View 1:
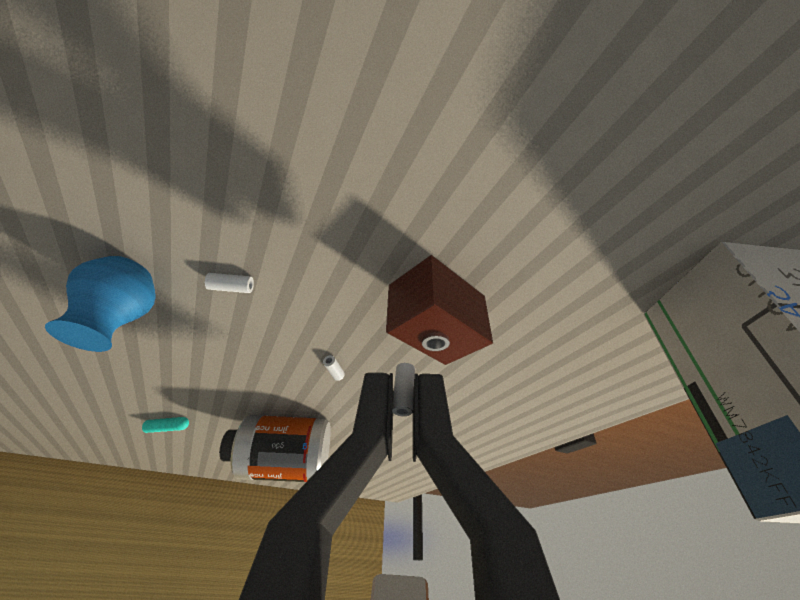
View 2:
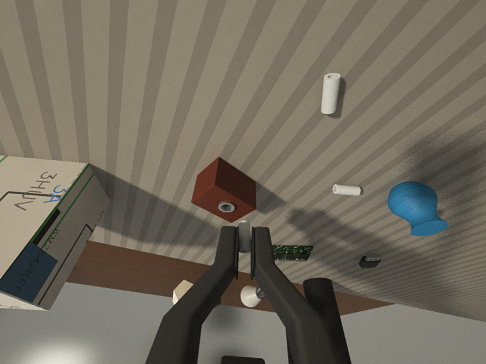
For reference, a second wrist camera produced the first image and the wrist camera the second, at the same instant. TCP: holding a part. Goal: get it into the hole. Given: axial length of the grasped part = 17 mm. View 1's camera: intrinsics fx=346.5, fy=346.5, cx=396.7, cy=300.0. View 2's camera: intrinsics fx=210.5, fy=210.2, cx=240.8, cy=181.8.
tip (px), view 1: (405, 368)
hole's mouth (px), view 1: (435, 343)
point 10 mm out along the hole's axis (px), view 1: (436, 366)
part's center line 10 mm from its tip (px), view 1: (403, 392)
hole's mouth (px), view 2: (226, 207)
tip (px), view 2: (244, 223)
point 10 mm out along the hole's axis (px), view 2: (225, 221)
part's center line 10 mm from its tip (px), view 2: (244, 238)
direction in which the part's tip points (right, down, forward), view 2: [-0.03, -0.80, 0.60]
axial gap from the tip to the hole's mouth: 11.0 mm
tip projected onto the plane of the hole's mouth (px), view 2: (244, 208)
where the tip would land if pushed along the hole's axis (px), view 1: (406, 343)

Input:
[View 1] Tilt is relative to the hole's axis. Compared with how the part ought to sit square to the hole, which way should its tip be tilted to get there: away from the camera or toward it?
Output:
Toward it

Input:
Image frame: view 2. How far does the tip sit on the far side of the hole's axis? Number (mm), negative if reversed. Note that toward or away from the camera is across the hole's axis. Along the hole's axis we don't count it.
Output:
-0.7
